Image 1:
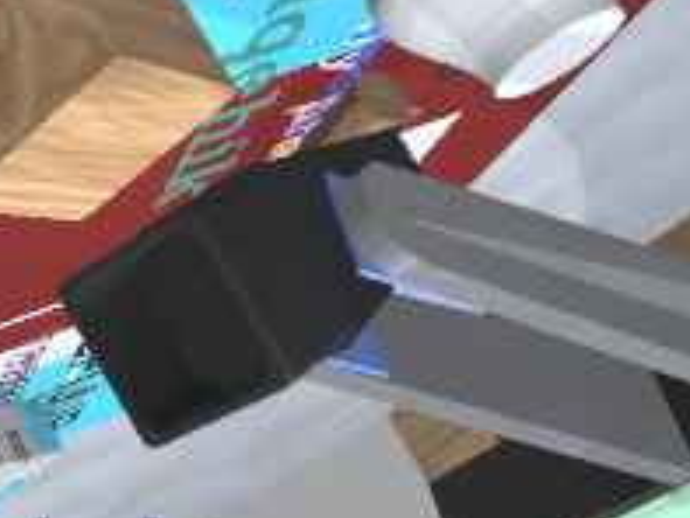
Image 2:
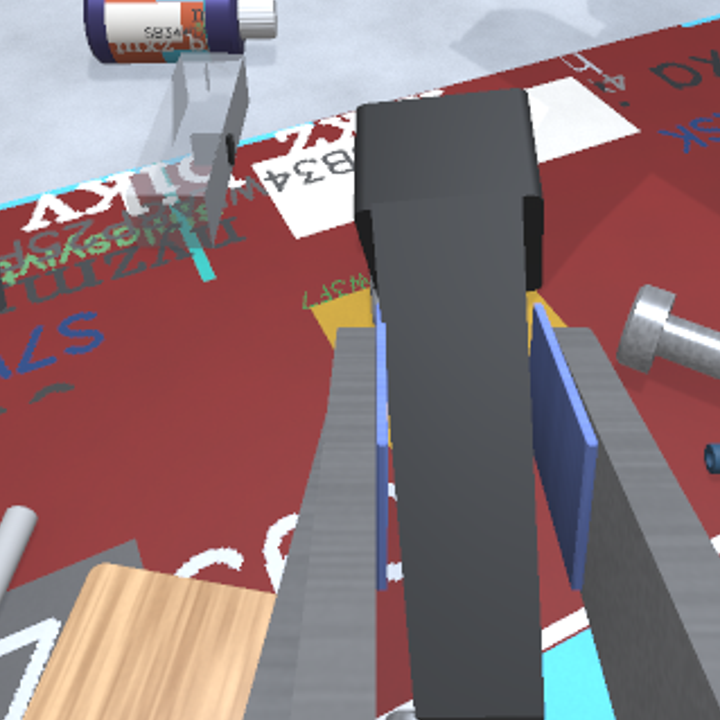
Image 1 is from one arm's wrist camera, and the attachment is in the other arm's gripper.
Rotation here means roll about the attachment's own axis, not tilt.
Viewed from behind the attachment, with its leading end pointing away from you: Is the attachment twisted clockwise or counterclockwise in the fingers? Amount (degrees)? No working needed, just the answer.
Counterclockwise, 9 degrees
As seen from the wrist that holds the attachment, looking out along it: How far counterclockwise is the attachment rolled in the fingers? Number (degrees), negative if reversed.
9
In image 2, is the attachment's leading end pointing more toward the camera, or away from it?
Away
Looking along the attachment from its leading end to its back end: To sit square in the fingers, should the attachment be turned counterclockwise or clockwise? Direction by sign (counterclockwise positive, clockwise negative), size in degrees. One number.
9
